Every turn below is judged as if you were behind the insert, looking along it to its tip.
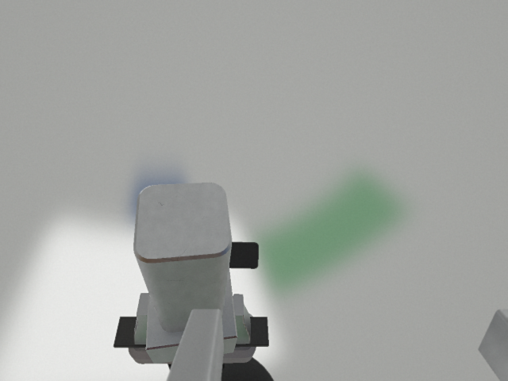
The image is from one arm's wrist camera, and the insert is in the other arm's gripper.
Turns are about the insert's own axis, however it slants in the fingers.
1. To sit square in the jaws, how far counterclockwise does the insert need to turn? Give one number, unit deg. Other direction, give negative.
7.1
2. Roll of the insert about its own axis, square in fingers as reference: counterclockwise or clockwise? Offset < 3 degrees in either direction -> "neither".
Clockwise
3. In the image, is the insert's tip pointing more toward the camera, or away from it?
Toward
